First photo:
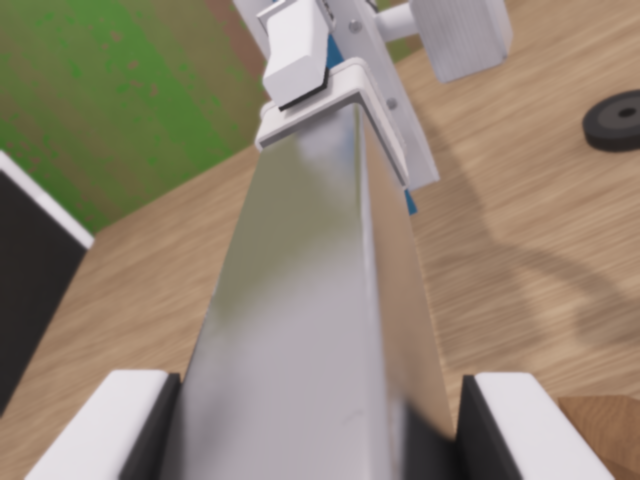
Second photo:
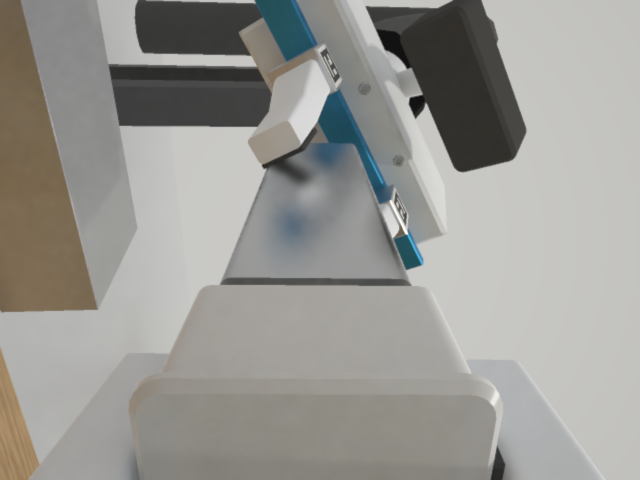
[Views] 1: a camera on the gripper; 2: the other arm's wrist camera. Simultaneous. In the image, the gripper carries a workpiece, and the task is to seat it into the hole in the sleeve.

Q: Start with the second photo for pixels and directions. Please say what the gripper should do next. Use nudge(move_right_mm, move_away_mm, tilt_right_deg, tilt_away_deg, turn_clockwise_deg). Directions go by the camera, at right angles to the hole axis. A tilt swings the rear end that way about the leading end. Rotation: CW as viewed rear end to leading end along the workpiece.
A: nudge(0.0, -0.1, 0, 0, 0)
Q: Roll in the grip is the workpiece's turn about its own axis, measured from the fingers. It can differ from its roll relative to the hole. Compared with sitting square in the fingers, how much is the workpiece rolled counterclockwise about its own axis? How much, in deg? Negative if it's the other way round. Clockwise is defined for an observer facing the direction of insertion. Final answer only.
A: 29
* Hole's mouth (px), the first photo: (333, 164)
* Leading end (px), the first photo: (333, 173)
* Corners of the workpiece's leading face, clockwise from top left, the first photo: (257, 151), (358, 99), (406, 194), (311, 235)
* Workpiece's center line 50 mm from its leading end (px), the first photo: (328, 292)
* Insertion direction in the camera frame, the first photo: [0.04, -0.56, 0.83]
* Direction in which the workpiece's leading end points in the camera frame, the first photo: [0.04, -0.56, 0.83]
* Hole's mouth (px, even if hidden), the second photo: (315, 383)
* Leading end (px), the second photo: (315, 361)
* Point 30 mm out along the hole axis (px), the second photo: (314, 291)
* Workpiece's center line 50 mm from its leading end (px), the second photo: (315, 245)
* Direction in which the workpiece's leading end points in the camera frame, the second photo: [0.01, 0.36, -0.93]
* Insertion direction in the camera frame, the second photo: [0.01, 0.37, -0.93]
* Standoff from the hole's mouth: 5.8 mm
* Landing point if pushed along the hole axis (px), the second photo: (315, 383)
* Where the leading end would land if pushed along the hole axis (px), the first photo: (333, 164)
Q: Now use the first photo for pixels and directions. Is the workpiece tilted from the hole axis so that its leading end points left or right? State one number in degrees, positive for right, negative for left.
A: 0
